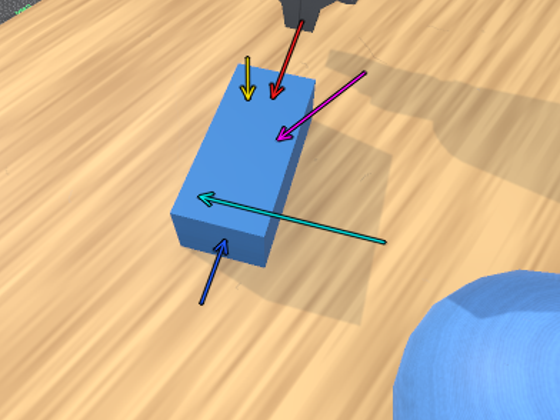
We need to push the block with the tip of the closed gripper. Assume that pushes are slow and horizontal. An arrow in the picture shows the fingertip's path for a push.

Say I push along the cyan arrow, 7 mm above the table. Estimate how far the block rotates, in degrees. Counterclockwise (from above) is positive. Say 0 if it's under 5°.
-58
